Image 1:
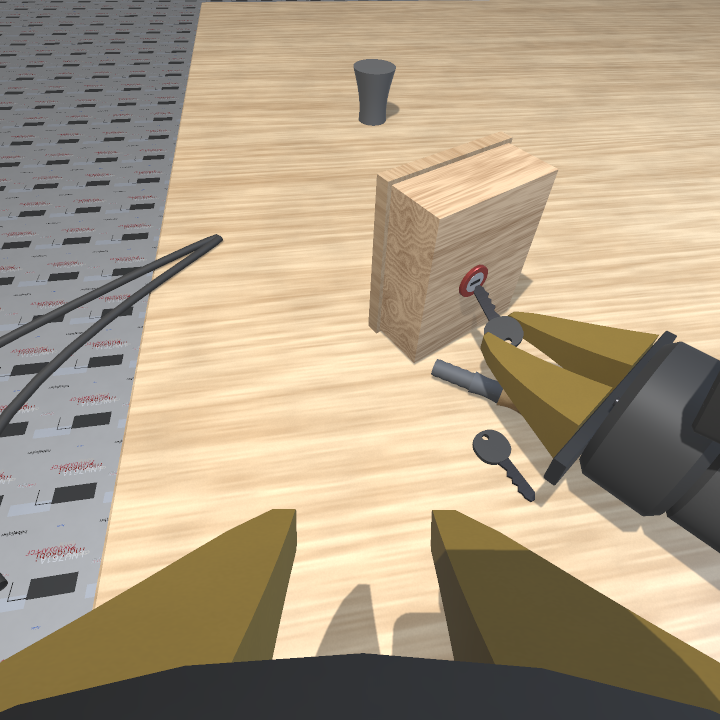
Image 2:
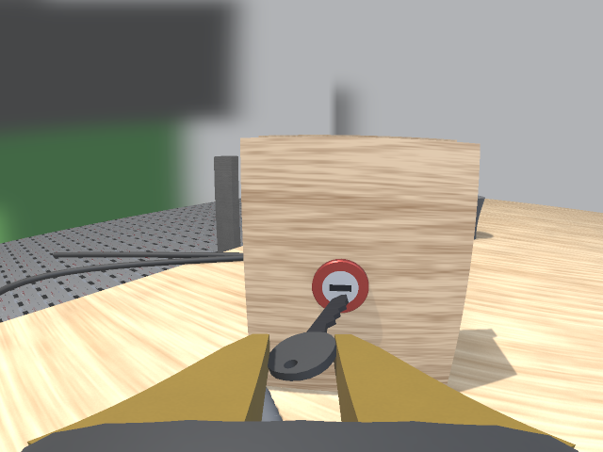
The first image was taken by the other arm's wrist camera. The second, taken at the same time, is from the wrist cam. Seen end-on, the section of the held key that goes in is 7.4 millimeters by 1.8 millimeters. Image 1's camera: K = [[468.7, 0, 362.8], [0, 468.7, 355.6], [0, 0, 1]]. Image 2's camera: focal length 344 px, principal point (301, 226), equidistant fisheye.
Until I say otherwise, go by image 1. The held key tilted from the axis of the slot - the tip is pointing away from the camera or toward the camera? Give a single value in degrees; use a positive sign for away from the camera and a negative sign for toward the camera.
+8
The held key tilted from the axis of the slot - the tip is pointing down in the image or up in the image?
up
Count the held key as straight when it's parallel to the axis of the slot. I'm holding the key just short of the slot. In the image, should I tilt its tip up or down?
Down
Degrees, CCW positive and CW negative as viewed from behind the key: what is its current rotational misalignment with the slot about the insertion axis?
17°
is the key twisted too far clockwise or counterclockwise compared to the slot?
counterclockwise
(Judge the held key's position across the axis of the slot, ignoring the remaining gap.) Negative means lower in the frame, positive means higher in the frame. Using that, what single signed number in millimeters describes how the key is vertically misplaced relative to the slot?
-0.9 mm
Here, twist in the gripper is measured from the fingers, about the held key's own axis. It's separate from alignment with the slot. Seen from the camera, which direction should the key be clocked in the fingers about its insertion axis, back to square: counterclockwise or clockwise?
clockwise
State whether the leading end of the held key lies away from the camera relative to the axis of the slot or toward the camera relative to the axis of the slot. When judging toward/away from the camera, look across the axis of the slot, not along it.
away
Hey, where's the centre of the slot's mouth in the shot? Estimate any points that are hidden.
(475, 282)
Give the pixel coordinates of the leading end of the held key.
(477, 286)
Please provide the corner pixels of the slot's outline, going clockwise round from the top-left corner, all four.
(470, 283), (480, 278), (479, 281), (469, 286)
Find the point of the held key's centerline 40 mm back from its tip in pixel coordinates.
(507, 340)
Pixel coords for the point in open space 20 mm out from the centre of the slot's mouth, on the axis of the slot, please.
(500, 301)
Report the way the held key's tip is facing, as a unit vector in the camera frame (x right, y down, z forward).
[-0.28, -0.82, 0.50]
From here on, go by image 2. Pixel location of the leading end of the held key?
(344, 296)
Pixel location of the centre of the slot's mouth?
(340, 288)
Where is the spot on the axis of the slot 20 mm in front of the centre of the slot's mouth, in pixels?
(338, 312)
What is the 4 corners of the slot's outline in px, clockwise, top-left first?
(329, 284), (351, 285), (351, 291), (329, 290)
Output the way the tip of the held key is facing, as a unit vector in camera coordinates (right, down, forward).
[0.45, -0.32, 0.84]
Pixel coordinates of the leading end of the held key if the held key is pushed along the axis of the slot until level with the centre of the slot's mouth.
(344, 295)
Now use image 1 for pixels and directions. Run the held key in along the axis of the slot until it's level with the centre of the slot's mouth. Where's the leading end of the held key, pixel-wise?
(476, 285)
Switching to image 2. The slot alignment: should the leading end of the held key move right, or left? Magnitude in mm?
left, 1.6 mm
